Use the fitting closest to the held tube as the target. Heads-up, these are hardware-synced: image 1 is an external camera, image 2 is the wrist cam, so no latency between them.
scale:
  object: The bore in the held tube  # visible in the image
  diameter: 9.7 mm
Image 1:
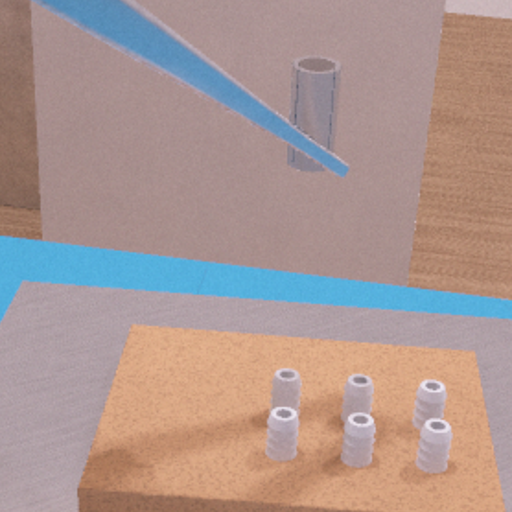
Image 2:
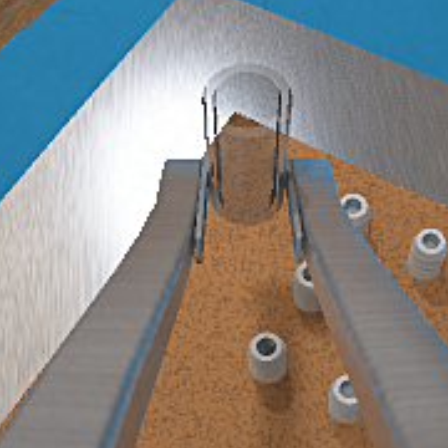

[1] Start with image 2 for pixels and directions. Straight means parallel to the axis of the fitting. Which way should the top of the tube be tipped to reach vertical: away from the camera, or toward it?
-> away
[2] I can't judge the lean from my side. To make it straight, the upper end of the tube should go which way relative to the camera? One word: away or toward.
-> away
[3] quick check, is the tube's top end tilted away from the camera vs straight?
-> no
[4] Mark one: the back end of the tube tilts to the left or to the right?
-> right
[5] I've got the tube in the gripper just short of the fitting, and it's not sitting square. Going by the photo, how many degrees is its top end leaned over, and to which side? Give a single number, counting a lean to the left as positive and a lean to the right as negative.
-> -3°
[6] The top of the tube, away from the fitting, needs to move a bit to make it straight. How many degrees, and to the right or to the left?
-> 3° to the left
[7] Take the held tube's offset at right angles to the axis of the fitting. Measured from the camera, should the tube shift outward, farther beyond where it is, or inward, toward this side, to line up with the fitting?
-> Inward
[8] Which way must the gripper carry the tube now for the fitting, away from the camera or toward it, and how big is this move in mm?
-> Toward the camera, 2.5 mm.
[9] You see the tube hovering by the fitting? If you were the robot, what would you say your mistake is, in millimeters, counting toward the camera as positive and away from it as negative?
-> -2.5 mm
